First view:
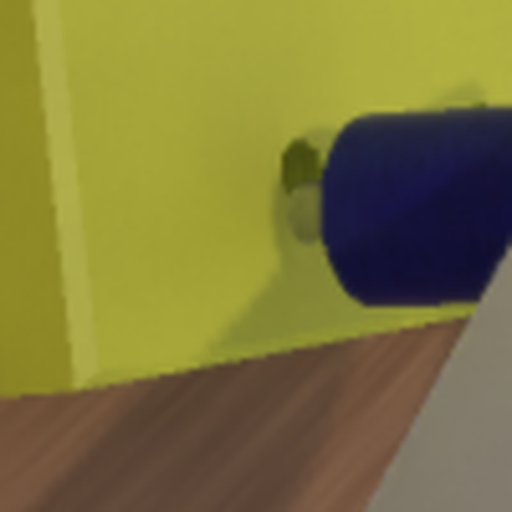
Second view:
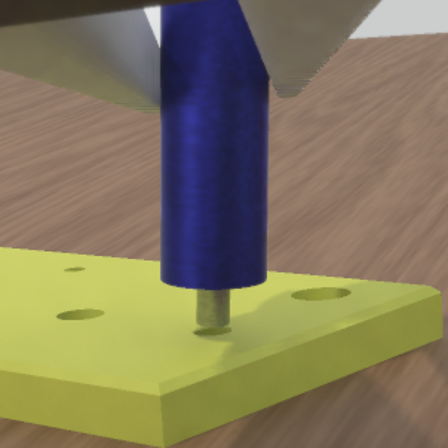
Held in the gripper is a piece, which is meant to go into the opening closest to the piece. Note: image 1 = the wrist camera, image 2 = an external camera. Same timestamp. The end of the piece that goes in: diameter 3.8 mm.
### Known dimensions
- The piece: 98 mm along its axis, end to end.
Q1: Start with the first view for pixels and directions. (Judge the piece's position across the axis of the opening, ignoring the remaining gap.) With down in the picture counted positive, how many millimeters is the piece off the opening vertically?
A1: 2.4 mm
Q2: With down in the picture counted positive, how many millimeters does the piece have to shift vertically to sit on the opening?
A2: -2.4 mm
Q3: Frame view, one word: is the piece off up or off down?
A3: down
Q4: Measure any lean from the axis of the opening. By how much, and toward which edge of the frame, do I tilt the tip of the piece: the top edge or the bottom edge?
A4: 3° toward the bottom edge
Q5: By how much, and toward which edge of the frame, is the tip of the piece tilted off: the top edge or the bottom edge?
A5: 3° toward the top edge
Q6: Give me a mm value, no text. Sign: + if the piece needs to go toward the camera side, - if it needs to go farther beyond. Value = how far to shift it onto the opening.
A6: -2.7
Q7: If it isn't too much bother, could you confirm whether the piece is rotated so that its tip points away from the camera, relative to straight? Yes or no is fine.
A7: No
